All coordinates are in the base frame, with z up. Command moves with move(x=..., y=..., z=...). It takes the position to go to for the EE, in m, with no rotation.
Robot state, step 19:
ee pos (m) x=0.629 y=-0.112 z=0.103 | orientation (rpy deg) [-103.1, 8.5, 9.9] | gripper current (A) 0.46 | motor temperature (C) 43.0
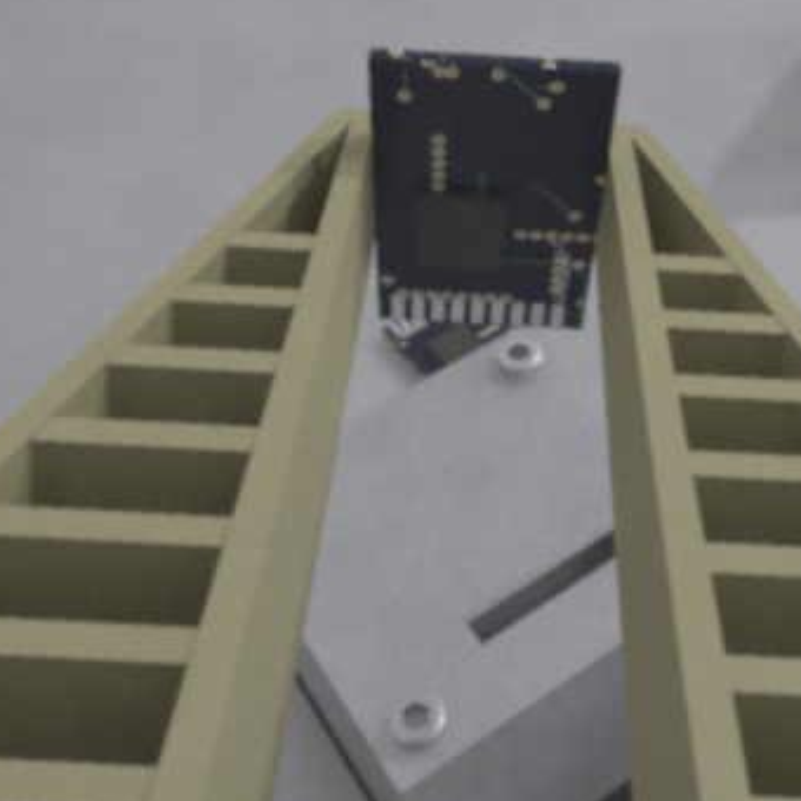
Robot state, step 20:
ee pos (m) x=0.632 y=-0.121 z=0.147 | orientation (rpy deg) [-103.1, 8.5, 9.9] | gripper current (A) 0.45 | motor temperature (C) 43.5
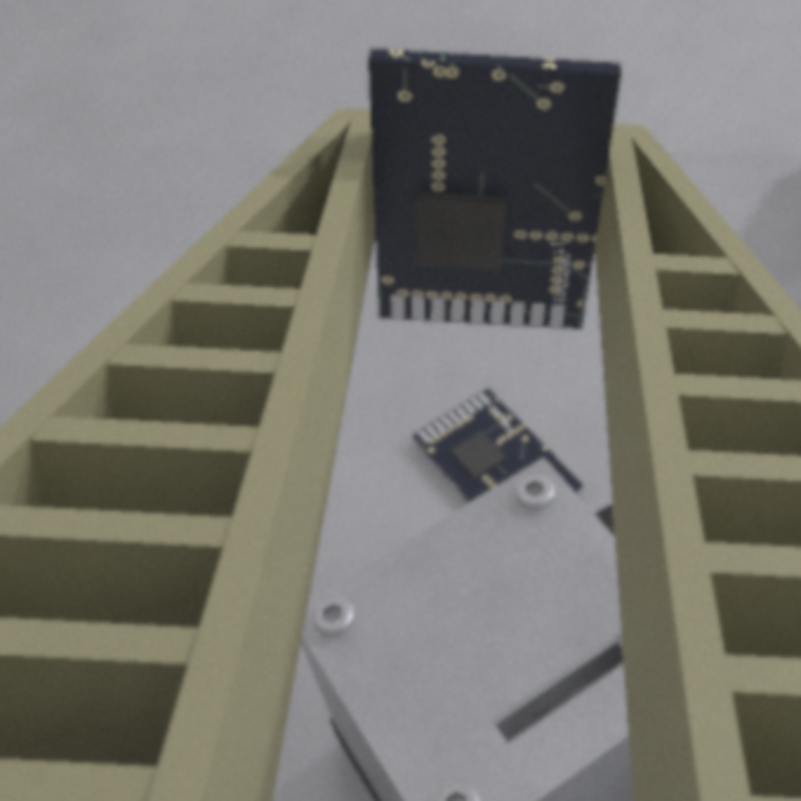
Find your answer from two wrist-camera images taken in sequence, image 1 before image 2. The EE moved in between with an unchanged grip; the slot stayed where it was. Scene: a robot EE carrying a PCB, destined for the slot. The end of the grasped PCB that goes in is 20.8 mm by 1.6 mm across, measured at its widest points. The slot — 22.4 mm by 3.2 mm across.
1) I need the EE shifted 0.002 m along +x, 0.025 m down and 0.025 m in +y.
move(x=0.634, y=-0.096, z=0.122)
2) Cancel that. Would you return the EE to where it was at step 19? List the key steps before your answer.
Now at x=0.632 y=-0.121 z=0.147
Move by x=-0.003 y=0.009 z=-0.044
x: 0.632 - 0.003 = 0.629
y: -0.121 + 0.009 = -0.112
z: 0.147 - 0.044 = 0.103
Final answer: move(x=0.629, y=-0.112, z=0.103)
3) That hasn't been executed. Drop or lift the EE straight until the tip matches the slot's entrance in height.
move(x=0.632, y=-0.121, z=0.064)
